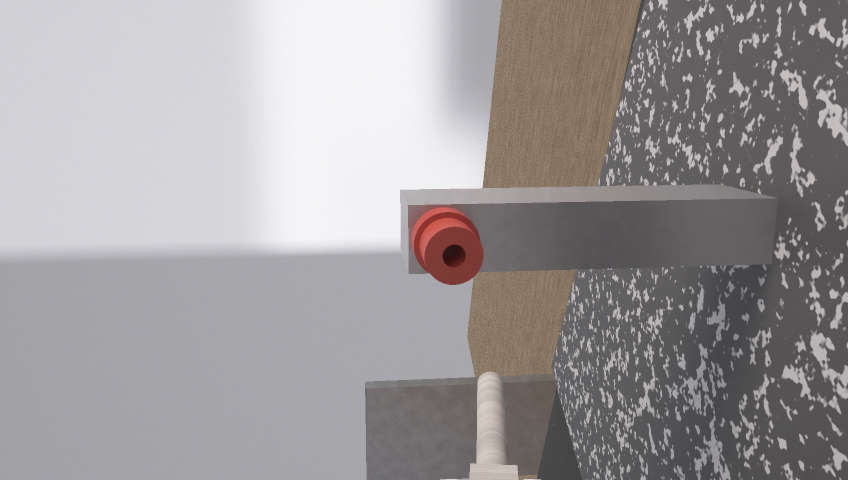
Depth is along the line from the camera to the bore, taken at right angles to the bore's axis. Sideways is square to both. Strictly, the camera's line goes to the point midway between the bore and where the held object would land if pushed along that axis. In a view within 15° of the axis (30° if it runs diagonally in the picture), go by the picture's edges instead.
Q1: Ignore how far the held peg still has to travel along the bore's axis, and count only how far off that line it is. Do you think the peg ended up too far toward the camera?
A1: No
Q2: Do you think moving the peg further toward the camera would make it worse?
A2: No
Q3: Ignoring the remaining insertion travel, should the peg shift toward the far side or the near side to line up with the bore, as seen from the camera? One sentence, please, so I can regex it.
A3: It should shift toward the near side.
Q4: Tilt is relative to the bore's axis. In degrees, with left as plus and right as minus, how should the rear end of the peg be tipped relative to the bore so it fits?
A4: -9.9°
